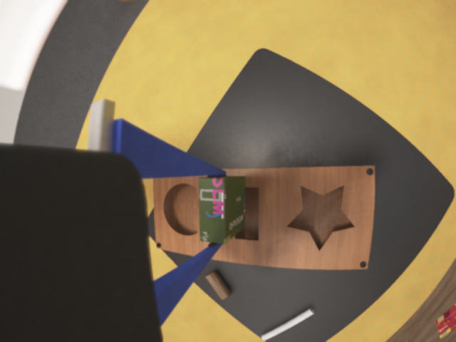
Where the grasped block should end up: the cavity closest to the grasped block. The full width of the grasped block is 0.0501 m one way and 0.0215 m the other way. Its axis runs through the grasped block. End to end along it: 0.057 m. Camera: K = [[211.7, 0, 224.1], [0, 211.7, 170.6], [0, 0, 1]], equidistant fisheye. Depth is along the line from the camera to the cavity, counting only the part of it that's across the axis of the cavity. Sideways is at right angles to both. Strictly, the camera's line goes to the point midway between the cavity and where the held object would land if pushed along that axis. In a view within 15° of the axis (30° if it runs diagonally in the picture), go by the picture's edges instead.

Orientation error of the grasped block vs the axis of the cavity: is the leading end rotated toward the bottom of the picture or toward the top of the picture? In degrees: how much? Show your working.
Leading end at x=234, y=201
50 mm back along its center line: x=215, y=209
If it were straight, that would be at x=213, y=208
The difference has a component of 2.0 px toward the bottom of the picture
At about 1.29 px/mm, that's 2.0 / 1.29 = 1.6 mm
Its back end leans asin(1.6 / 50) = 2° that way, so its leading end points toward the top of the picture
=> up, 2°

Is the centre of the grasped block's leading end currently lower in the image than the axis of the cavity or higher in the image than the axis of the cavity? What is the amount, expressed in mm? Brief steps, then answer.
Leading end at x=234, y=201, cavity at x=246, y=214
Gap along the axis ≈ 1.9 mm
Pushed straight in, it lands at x=235, y=200
Its miss has a component of 16.8 px toward the top of the picture
Scale that way ≈ 1.0 px/mm
Offset = 16.8 / 1.0 = 16.8 mm
=> higher, 16.8 mm

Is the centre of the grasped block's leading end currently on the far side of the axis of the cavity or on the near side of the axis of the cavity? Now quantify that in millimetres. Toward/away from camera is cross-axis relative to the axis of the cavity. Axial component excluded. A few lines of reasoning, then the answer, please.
Leading end at x=234, y=201, cavity at x=246, y=214
Gap along the axis ≈ 1.9 mm
Pushed straight in, it lands at x=235, y=200
Its miss has a component of 4.4 px to the far side
Scale that way ≈ 0.94 px/mm
Offset = 4.4 / 0.94 = 4.7 mm
=> far side, 4.7 mm
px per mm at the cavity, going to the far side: 1.0
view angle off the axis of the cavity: 20°
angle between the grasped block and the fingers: 0°
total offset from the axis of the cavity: 17.4 mm
